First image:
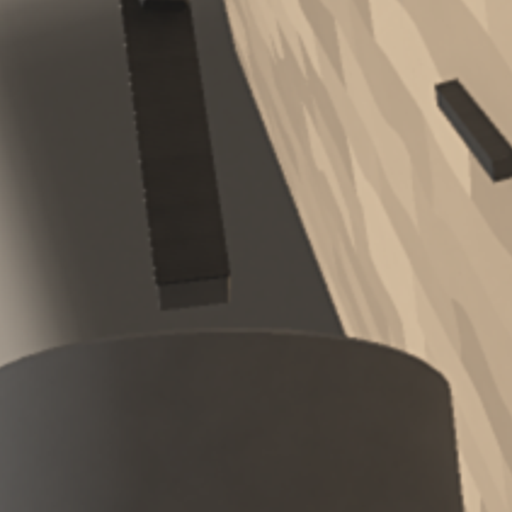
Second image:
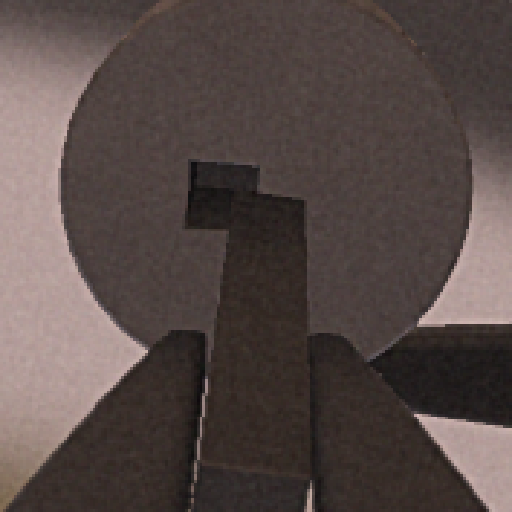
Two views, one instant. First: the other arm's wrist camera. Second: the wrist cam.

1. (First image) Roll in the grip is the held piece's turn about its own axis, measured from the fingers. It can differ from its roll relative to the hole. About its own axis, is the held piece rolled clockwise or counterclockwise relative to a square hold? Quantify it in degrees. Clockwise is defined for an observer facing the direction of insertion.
Clockwise, 7 degrees
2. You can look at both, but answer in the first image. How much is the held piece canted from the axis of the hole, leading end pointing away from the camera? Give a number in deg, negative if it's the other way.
0
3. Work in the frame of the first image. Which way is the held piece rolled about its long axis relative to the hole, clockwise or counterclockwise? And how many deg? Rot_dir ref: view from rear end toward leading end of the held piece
Clockwise, 3 degrees
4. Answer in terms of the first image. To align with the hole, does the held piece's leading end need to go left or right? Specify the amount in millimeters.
Left, 0.5 mm
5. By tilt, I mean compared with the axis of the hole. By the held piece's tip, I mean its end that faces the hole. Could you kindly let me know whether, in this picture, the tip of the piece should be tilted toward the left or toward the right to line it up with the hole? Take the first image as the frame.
The tip should be tilted toward the left.
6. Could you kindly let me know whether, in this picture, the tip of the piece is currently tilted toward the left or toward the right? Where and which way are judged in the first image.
The tip is tilted toward the right.
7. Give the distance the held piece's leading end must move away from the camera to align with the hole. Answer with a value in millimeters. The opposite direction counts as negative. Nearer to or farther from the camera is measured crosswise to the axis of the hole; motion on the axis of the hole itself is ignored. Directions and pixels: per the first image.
5.1
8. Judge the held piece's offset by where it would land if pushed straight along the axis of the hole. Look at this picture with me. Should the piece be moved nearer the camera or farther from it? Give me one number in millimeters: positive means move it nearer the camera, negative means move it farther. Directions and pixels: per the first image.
-5.1 mm
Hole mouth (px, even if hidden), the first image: (193, 419)
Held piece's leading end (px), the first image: (193, 294)
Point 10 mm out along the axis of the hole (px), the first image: (190, 332)
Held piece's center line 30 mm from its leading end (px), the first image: (161, 58)
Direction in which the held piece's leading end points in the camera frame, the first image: [0.13, 0.93, -0.34]
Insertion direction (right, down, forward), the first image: [0.03, 0.94, -0.34]
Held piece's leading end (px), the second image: (264, 226)
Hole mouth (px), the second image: (222, 197)
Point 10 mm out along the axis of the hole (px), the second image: (219, 218)
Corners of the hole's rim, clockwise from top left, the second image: (191, 161), (259, 166), (254, 233), (185, 227)
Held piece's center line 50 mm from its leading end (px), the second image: (250, 460)
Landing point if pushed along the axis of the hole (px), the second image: (264, 199)
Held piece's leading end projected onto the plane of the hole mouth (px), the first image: (197, 406)
